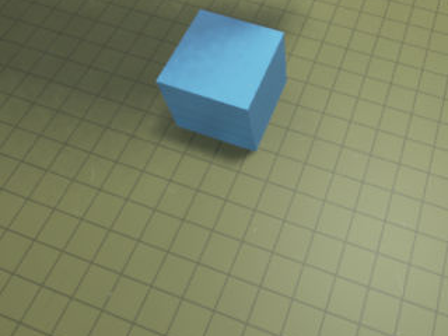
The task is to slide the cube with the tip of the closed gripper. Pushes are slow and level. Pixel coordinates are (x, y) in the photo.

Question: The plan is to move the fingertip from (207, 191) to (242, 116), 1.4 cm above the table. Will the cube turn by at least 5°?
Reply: Yes
